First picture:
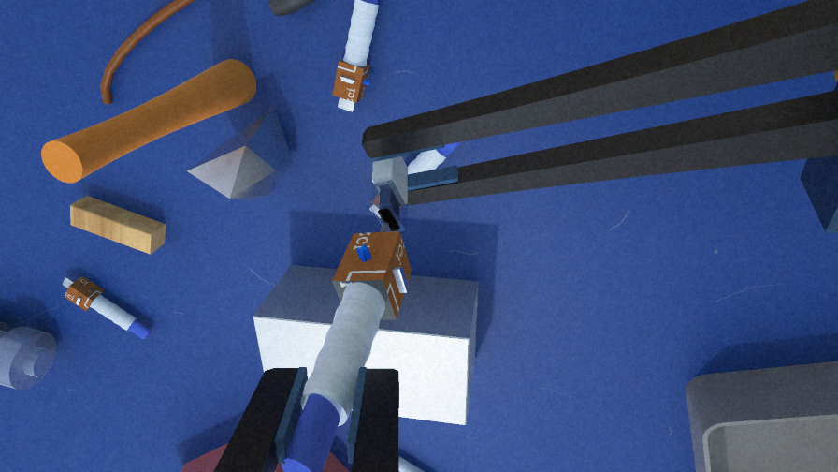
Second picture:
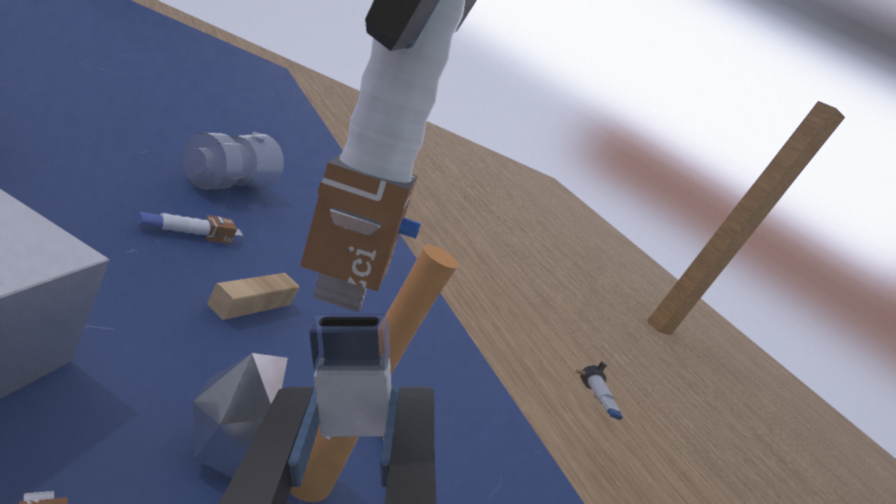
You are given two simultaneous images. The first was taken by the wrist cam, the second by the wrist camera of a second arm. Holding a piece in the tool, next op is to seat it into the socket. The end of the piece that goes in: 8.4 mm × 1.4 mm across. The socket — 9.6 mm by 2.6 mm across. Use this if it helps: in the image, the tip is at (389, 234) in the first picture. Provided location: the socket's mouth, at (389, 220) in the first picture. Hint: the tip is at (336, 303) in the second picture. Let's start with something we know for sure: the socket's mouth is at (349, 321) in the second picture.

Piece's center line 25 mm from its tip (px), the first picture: (363, 303)
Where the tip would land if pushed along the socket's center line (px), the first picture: (389, 225)
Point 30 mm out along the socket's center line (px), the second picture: (335, 149)
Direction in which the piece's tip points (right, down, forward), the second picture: [-0.31, 0.90, 0.29]
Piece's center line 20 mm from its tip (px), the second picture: (368, 194)
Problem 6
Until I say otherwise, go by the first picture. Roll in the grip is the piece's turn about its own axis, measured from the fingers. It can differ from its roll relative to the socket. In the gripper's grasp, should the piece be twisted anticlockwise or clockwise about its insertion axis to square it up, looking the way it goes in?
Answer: Clockwise
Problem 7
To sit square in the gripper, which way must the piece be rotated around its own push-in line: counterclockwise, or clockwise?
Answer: It must be rotated clockwise, by 13 degrees.
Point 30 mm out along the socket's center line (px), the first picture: (386, 325)
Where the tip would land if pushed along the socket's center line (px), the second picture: (337, 319)
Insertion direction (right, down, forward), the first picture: [-0.01, -0.82, 0.57]
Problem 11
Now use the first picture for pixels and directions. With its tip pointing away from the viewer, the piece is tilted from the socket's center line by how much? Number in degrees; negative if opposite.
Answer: 15
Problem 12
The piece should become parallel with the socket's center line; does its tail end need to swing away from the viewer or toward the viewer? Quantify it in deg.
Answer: Away, 15 degrees
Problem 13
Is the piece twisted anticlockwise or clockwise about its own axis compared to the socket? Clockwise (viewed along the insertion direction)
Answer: Clockwise
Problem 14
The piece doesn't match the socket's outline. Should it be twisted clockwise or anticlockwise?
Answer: anticlockwise
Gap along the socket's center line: 3 mm
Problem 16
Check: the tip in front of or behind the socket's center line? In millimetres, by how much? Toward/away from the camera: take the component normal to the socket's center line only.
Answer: Behind, 2 mm
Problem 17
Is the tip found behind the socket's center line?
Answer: Yes
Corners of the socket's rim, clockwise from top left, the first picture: (378, 210), (387, 208), (400, 229), (390, 231)
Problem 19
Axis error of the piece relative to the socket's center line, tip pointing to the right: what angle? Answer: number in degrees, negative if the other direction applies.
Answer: 12
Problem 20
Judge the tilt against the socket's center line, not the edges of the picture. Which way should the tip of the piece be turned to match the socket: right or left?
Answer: Left
